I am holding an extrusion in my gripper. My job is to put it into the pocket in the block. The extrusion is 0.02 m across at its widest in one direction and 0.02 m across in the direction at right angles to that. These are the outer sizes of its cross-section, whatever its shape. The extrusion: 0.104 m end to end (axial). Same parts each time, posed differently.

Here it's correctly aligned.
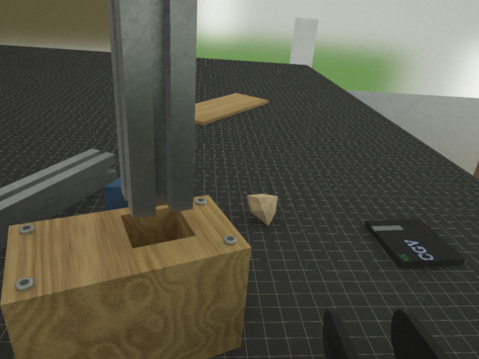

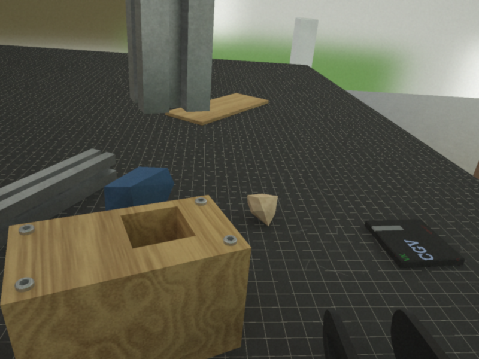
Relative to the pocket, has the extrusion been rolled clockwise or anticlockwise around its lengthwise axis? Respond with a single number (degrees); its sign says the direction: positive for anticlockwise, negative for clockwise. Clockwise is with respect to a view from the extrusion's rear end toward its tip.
0
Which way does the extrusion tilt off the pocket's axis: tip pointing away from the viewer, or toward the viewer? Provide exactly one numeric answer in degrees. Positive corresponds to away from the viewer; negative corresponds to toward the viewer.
-1
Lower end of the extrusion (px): (168, 104)
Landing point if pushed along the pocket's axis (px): (169, 222)

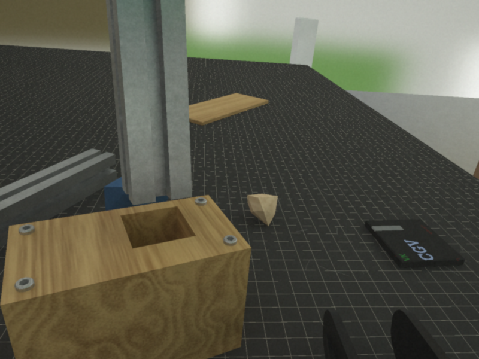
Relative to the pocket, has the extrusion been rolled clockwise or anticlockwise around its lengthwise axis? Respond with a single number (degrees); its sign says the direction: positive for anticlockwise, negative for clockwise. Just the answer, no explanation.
0
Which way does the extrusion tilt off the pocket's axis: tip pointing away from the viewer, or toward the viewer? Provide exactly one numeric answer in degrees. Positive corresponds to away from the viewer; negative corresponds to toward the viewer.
-11
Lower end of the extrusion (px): (156, 192)
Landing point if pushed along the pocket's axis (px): (156, 219)

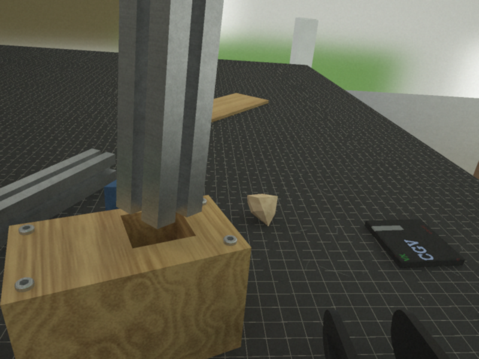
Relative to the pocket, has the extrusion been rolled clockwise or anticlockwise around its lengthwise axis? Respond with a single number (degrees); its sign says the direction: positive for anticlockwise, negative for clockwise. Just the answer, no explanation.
27
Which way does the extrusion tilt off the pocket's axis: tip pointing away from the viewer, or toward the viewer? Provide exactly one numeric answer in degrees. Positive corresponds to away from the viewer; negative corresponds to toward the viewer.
-5
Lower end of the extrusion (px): (159, 209)
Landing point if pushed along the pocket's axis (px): (160, 233)

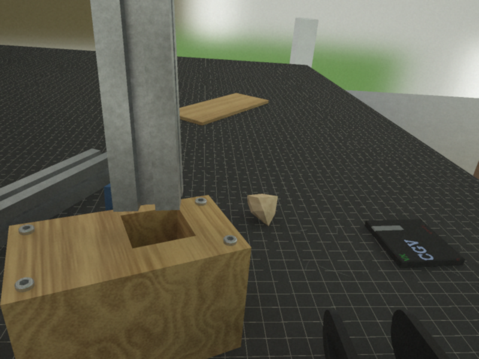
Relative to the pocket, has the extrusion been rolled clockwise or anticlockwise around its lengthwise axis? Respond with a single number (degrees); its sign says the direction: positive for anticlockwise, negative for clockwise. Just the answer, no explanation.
-21
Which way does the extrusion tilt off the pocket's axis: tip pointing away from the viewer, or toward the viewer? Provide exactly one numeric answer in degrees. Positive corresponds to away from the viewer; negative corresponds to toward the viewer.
-10
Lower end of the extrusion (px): (151, 199)
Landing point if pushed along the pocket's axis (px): (152, 233)
